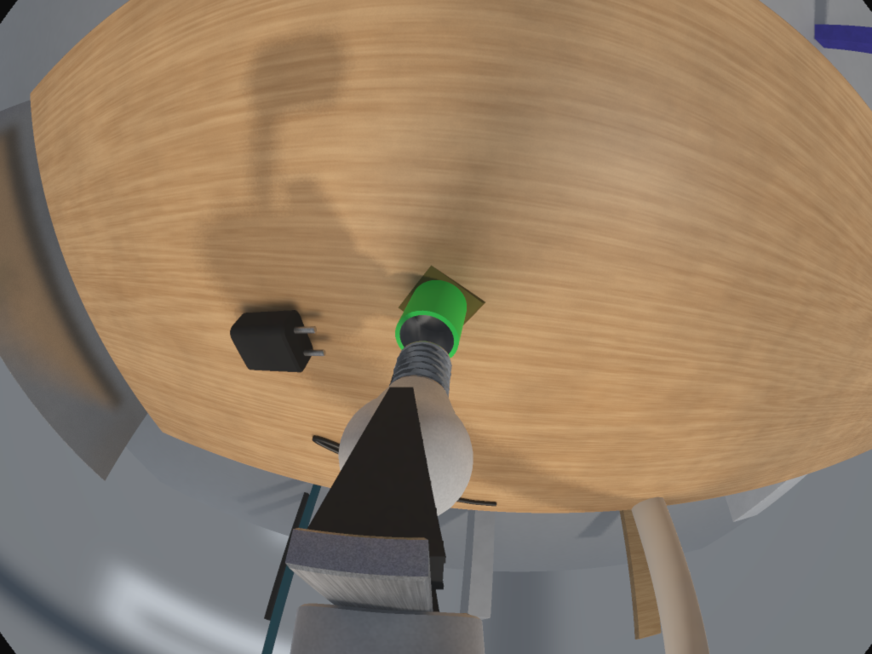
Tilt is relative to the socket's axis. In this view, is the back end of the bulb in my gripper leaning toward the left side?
No
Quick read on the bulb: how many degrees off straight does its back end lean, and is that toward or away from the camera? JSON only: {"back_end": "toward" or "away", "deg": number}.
{"back_end": "toward", "deg": 4}
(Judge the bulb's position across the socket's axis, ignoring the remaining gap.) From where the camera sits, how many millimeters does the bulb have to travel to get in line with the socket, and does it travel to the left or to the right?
3.0 mm, to the left
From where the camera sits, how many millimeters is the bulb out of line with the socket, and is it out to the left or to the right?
3.0 mm, to the right
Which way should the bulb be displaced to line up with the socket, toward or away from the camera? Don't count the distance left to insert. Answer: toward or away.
toward
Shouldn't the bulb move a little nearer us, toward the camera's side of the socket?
Yes
